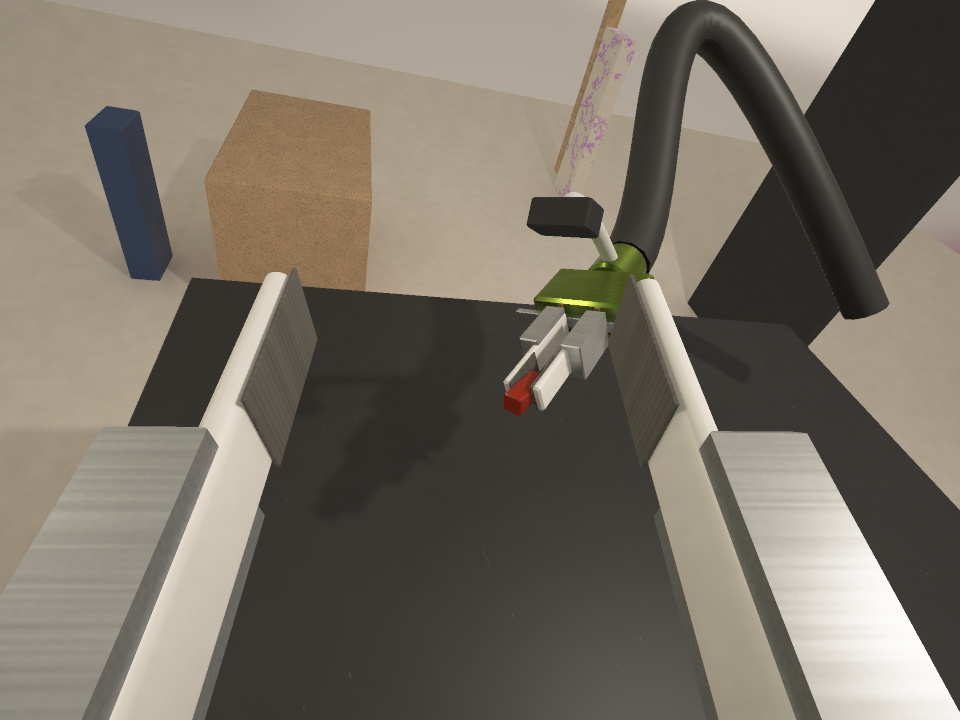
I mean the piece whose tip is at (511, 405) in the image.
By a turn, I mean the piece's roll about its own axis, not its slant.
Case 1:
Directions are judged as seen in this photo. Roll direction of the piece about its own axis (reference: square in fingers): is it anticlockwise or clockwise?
Clockwise
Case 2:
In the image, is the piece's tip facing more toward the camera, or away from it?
Toward
